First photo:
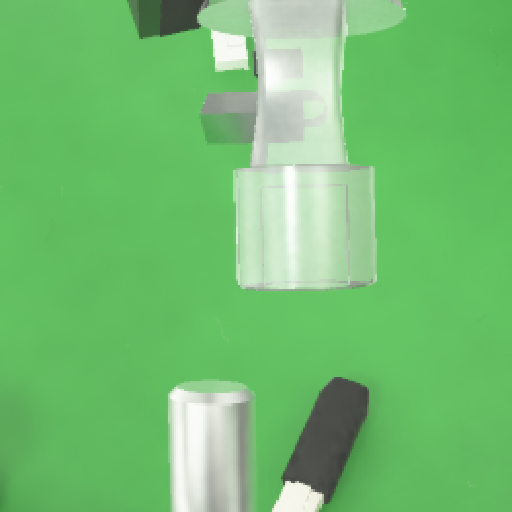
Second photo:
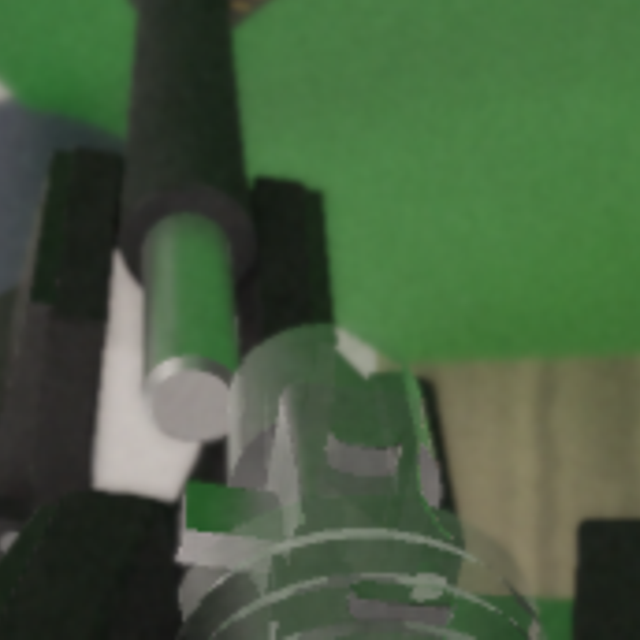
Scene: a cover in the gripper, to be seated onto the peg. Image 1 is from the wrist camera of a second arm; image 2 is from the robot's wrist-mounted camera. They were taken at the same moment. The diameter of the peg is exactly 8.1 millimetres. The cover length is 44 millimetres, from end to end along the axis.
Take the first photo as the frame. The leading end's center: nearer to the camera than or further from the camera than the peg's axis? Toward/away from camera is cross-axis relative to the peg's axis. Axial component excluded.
further
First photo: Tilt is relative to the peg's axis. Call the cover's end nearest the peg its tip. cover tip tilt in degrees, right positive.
2.1
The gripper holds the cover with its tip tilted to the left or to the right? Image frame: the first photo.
The tip is tilted to the right.
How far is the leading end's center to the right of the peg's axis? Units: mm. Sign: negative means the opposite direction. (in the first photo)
+9.0
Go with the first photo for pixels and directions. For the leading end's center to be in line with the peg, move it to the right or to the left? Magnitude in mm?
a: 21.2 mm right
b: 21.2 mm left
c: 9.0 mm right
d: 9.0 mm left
d
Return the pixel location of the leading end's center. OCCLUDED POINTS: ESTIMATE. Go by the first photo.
[306, 285]
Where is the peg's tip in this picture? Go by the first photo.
[211, 386]
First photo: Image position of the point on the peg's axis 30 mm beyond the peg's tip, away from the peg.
[216, 59]
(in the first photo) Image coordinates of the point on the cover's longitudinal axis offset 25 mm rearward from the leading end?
[301, 32]
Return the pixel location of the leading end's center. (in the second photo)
[324, 404]
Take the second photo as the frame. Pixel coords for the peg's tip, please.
[192, 405]
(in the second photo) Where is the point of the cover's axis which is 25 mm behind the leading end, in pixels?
[352, 625]
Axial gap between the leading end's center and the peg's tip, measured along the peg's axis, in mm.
9.0 mm
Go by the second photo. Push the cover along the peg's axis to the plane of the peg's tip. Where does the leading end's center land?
[312, 343]
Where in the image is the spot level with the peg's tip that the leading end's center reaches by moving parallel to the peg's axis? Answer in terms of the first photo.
[306, 375]
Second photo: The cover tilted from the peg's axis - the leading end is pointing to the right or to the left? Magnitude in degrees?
right, 2.1 deg
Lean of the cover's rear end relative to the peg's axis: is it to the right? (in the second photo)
no
